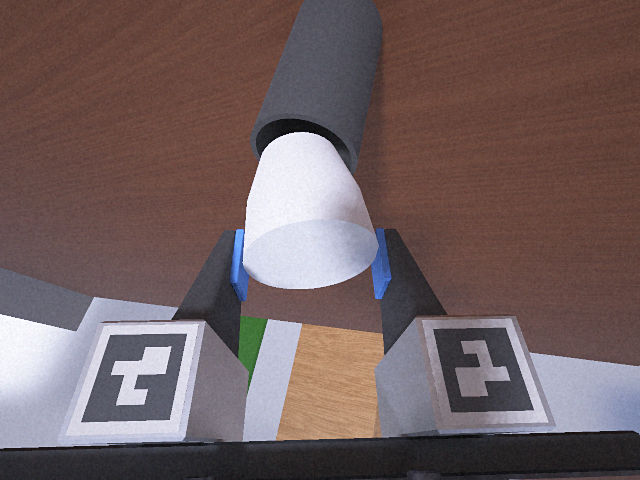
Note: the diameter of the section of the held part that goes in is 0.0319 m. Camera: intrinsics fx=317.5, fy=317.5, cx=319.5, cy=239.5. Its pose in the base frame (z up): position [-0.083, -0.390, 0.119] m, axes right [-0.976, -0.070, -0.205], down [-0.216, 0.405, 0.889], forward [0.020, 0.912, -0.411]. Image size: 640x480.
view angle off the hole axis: 52°
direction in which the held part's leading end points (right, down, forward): [-0.13, -0.83, 0.54]
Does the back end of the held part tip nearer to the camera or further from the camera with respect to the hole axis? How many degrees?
nearer, 13°
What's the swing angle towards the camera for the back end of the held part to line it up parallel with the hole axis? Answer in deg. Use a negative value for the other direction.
-13
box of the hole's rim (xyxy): [255, 118, 351, 185]
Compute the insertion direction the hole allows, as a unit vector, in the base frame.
[0.00, 0.00, -1.00]
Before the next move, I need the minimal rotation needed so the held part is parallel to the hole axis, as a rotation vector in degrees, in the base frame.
[-10, 18, 0]
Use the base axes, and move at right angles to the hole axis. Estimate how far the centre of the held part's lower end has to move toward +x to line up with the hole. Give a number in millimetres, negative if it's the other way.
1
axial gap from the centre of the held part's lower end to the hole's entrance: 8 mm
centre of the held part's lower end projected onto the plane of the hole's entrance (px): (305, 145)
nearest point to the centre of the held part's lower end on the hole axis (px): (297, 175)
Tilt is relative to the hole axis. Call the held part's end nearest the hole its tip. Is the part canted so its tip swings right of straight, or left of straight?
Left
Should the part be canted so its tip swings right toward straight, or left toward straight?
Right
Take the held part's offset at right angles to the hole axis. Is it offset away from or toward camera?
Toward
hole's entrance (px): (303, 156)
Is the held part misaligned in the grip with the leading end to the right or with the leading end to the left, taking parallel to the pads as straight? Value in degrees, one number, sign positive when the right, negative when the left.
-6
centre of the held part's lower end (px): (299, 164)
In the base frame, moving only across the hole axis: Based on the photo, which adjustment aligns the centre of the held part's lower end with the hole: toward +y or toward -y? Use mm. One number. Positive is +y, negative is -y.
6
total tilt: 21°
